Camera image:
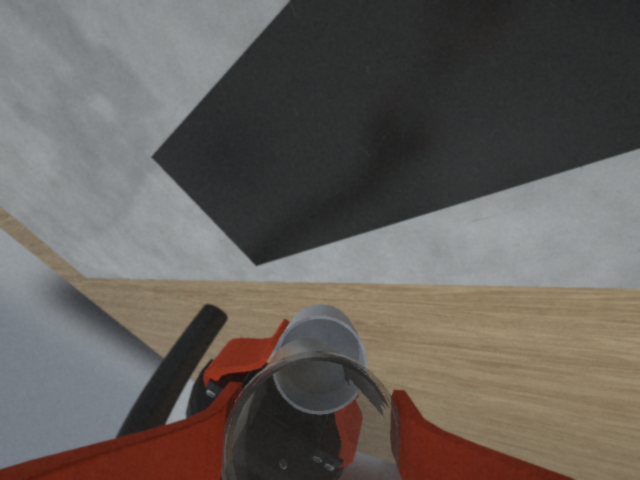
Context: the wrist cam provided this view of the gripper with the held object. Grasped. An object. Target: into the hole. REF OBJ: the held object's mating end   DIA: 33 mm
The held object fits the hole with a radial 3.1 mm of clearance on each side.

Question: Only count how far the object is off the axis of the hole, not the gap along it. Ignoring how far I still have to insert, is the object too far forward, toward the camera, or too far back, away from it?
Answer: It's too far back.
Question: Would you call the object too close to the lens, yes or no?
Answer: No
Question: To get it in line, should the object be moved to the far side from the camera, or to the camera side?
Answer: To the camera side, 3.4 mm.
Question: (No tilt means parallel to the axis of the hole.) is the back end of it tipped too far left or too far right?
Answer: right
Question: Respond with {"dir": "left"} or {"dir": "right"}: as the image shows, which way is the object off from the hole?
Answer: {"dir": "left"}
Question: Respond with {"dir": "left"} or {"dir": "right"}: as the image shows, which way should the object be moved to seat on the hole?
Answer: {"dir": "right"}
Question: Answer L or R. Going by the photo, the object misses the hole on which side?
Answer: L
